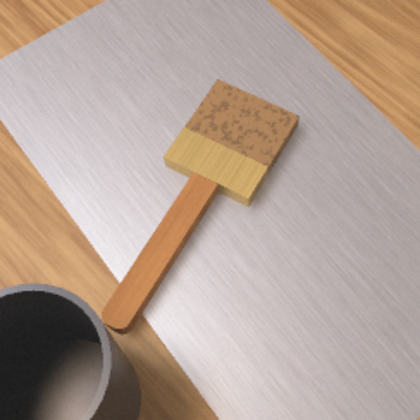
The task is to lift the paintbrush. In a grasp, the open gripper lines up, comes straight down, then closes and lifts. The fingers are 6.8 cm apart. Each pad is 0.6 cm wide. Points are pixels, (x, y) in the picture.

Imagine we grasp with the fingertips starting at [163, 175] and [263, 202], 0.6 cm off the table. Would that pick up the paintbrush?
Yes
